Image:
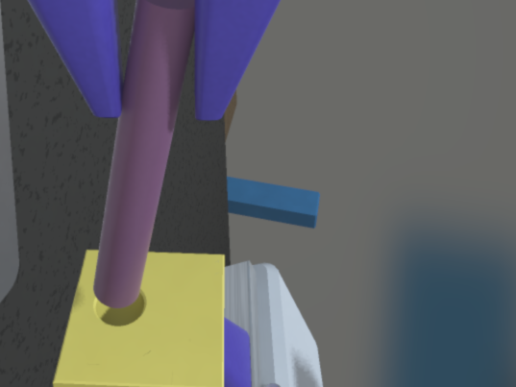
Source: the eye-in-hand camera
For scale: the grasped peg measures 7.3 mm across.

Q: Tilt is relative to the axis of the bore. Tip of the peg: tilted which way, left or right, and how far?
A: 10° to the left
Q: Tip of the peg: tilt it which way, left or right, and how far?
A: 10° to the right
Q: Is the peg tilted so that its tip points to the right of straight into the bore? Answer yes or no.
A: no
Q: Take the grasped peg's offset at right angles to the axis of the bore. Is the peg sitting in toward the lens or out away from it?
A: in
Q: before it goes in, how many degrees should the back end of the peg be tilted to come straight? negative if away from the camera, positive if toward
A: -4°
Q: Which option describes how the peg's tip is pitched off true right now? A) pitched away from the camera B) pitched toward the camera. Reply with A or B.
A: A
